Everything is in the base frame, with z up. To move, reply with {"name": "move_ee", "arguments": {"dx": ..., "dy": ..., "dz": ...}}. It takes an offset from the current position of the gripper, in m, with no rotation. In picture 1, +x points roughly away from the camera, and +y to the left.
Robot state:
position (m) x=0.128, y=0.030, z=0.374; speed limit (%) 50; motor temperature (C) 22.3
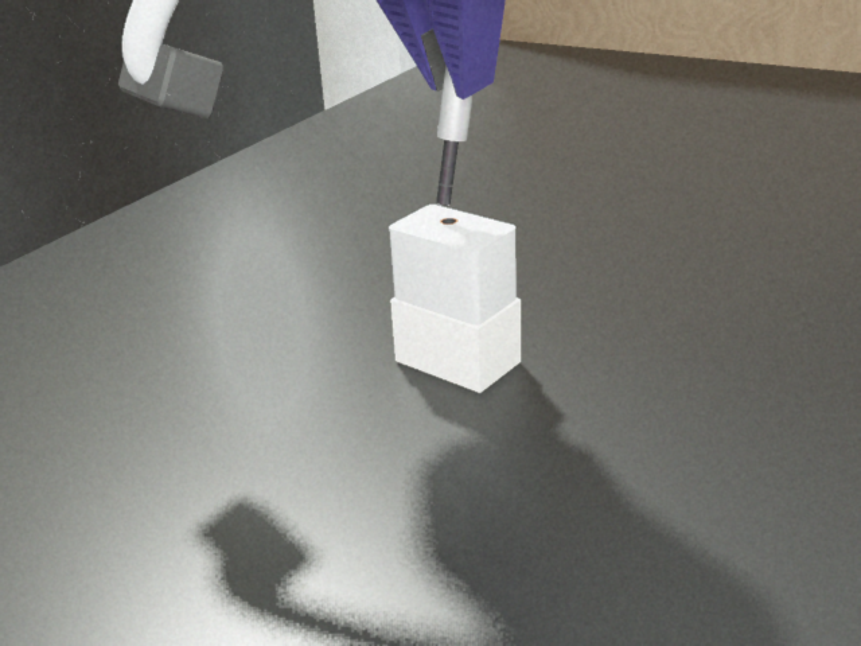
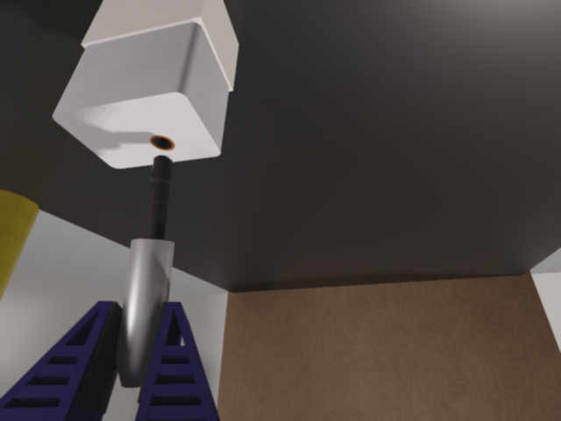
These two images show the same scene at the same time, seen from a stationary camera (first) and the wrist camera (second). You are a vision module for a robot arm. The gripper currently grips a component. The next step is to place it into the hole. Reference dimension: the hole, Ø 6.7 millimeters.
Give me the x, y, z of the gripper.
x=0.128, y=0.030, z=0.374
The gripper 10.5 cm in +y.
{"name": "move_ee", "arguments": {"dx": 0.000, "dy": 0.105, "dz": 0.000}}
